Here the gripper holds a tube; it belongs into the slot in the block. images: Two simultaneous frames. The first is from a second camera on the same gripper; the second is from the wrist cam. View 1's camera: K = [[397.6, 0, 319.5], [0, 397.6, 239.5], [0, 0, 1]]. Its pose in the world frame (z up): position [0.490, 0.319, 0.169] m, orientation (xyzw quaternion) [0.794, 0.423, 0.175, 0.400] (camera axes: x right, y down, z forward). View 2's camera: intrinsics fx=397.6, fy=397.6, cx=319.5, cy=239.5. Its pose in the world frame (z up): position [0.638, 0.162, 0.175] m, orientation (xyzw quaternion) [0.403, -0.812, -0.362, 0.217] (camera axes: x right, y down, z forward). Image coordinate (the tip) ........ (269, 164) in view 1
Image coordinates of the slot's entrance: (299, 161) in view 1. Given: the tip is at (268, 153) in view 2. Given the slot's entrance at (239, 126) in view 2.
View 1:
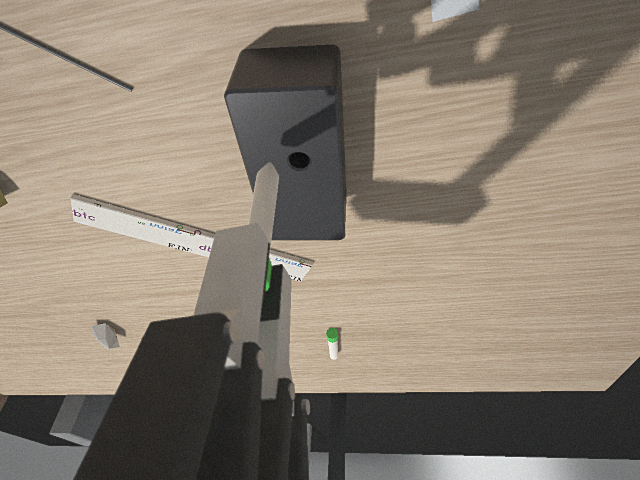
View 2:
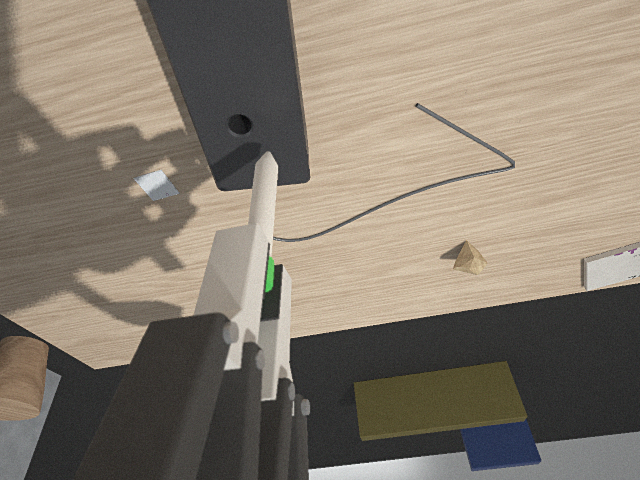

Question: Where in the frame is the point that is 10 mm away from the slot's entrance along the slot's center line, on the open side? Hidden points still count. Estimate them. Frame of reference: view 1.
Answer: (297, 177)
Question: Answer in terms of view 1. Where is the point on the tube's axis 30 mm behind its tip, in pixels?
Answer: (262, 214)
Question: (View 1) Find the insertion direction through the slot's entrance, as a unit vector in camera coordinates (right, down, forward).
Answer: [0.06, -0.78, 0.62]
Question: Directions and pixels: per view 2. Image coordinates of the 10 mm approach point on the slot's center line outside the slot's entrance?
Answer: (237, 140)
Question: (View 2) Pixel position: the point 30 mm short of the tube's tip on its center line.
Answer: (262, 209)
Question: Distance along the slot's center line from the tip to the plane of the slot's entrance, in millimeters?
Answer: 10.1 mm
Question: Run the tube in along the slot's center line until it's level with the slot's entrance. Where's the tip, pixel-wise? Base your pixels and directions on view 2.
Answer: (268, 138)
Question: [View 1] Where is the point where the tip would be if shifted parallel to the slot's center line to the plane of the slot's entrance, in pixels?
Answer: (273, 148)
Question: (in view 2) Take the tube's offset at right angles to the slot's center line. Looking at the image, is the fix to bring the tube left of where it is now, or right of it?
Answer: The fix is to bring it left.
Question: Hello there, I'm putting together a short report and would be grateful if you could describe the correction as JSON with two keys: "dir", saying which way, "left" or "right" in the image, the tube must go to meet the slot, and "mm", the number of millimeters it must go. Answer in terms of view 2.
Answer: {"dir": "left", "mm": 12.2}
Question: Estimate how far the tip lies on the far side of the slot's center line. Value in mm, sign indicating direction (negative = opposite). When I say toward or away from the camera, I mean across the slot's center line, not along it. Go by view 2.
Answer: 4.4
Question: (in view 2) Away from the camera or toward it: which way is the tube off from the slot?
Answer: away
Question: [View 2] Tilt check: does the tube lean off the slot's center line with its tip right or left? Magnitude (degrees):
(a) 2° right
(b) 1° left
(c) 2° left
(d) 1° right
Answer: a
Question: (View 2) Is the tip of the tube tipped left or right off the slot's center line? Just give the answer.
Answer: Right
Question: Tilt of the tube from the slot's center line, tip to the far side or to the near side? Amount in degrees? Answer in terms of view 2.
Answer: Near side, 4°
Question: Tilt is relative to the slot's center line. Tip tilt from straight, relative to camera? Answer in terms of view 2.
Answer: 4° toward the camera.
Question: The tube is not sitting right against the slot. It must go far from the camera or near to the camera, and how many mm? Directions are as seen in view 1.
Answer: Far from the camera, by 4.3 mm.
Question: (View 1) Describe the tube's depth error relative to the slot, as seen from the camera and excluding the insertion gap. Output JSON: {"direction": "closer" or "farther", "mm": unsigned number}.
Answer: {"direction": "closer", "mm": 4.3}
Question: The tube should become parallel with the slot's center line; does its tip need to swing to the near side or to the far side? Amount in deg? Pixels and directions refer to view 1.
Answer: Near side, 4°
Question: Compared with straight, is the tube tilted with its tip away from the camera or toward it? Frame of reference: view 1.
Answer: It's tilted with its tip away from the camera.
